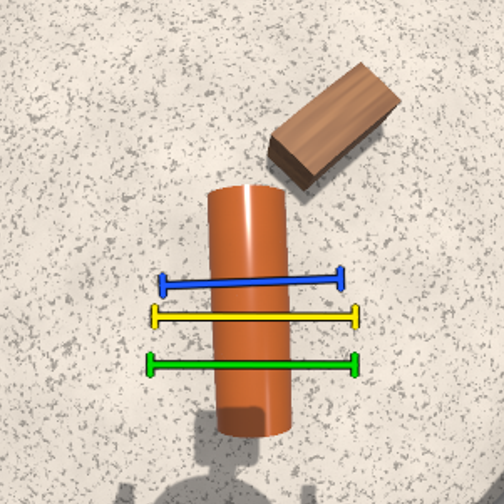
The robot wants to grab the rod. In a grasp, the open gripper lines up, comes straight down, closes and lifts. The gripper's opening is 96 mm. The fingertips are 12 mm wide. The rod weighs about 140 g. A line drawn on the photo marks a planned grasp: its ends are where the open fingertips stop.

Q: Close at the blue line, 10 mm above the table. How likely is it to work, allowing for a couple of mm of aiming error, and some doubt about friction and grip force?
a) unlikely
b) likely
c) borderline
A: b
